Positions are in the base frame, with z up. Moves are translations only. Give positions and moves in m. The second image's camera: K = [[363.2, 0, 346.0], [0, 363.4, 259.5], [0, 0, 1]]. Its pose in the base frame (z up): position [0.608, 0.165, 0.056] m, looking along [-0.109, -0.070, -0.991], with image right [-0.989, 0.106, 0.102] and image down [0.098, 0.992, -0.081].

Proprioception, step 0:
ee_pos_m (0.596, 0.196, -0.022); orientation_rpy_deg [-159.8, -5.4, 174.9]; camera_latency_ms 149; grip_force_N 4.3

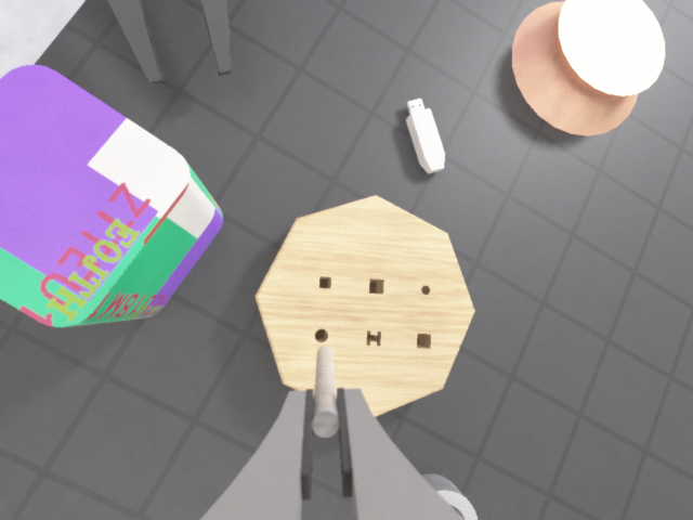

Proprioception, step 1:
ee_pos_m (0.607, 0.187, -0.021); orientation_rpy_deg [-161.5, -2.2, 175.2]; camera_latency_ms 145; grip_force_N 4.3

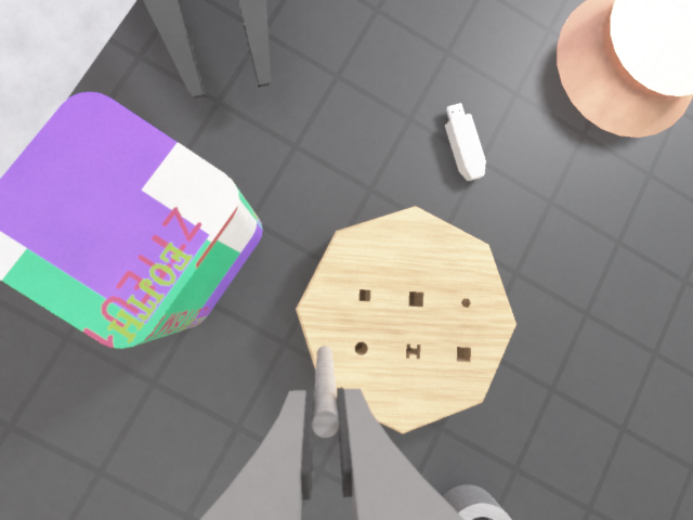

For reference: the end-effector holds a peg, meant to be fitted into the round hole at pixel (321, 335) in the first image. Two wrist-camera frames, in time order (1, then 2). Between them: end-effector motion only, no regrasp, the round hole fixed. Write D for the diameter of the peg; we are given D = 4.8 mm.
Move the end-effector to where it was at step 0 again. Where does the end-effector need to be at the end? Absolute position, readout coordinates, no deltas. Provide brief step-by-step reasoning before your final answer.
Now at (0.607, 0.187, -0.021)
Move by (-0.011, 0.009, -0.001)
x: 0.607 - 0.011 = 0.596
y: 0.187 + 0.009 = 0.196
z: -0.021 - 0.001 = -0.022
Final answer: (0.596, 0.196, -0.022)
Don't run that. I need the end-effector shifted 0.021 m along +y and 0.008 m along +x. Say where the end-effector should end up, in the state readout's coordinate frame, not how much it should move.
(0.615, 0.208, -0.021)
